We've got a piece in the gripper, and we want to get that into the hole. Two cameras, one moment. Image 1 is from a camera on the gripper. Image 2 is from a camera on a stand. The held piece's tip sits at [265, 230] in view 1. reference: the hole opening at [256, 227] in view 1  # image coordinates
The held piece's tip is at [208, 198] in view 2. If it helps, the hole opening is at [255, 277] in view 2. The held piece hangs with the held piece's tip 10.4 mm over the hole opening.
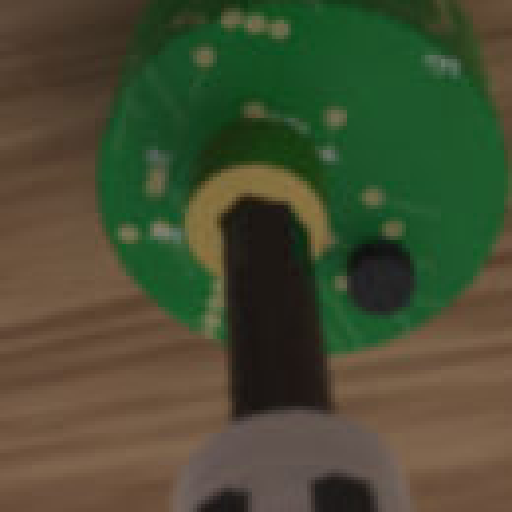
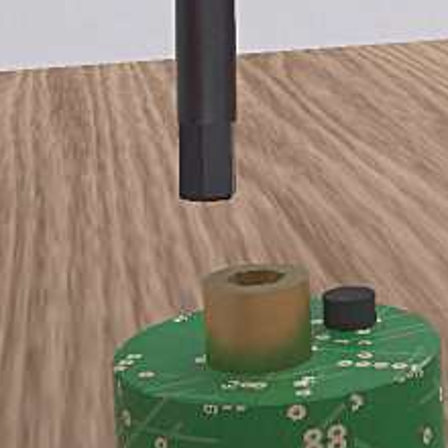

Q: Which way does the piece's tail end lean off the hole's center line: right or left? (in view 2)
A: right

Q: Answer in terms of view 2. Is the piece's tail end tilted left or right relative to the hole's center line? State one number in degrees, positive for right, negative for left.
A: 2

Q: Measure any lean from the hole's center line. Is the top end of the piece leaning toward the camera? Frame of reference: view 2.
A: No

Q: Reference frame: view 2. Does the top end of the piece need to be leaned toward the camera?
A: Yes
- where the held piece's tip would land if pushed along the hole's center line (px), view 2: [212, 276]

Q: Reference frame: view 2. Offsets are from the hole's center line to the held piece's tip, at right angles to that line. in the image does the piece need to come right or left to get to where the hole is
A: right

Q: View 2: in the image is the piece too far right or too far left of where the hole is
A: too far left
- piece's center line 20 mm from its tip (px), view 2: [205, 44]
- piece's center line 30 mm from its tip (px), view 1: [286, 451]
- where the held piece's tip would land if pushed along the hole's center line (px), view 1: [268, 175]
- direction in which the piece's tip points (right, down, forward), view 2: [0.02, 1.00, -0.02]
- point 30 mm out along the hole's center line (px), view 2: [243, 48]

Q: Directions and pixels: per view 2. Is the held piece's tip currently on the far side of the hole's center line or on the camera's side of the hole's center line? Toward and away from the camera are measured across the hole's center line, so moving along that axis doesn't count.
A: far side

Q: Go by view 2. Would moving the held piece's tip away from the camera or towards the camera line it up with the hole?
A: towards

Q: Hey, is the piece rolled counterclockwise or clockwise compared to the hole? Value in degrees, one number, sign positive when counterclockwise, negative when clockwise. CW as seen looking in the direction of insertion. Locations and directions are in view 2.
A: 16

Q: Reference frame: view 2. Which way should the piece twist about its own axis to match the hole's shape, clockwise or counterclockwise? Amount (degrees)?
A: clockwise, 16°
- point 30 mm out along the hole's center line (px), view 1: [243, 417]

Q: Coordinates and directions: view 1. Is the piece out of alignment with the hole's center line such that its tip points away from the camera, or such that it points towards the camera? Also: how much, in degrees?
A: towards, 1°
